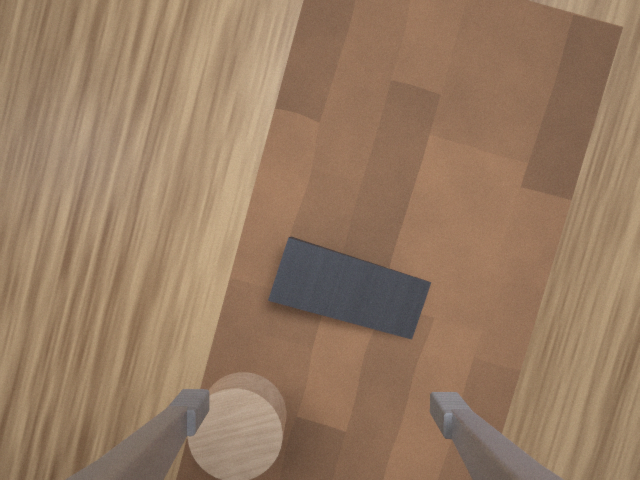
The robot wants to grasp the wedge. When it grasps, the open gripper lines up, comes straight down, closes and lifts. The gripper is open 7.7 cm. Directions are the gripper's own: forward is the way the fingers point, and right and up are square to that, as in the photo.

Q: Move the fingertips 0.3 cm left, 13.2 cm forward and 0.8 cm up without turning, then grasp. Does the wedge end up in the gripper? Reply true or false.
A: false
